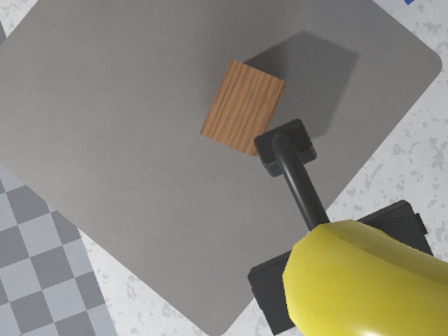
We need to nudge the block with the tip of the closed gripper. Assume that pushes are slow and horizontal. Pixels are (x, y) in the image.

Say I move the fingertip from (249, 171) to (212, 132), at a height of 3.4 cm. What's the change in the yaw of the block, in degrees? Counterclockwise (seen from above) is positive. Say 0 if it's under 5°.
-35
